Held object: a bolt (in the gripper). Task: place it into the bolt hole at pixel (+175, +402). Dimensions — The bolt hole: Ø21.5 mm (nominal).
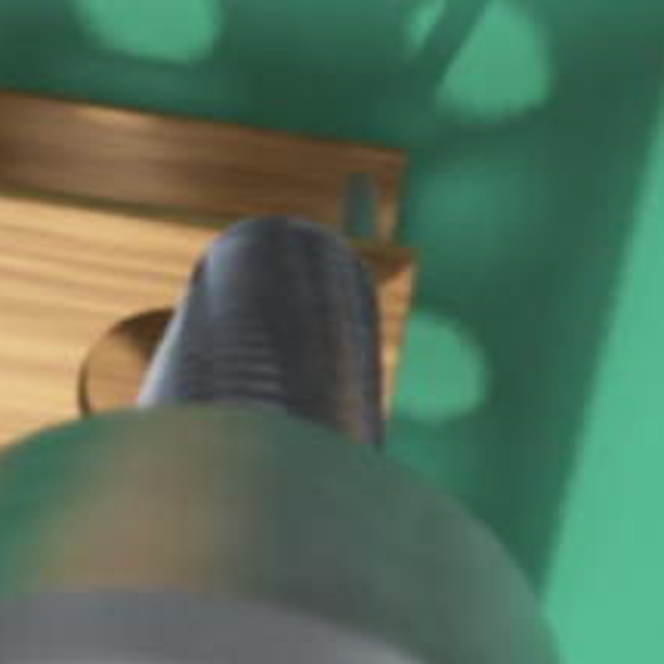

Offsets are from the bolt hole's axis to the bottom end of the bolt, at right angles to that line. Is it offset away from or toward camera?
Toward
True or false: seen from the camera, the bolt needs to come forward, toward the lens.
False
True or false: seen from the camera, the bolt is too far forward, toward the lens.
True
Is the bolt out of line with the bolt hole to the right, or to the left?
right
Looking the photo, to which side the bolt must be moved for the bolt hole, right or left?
Left
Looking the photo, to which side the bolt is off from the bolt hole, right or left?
Right
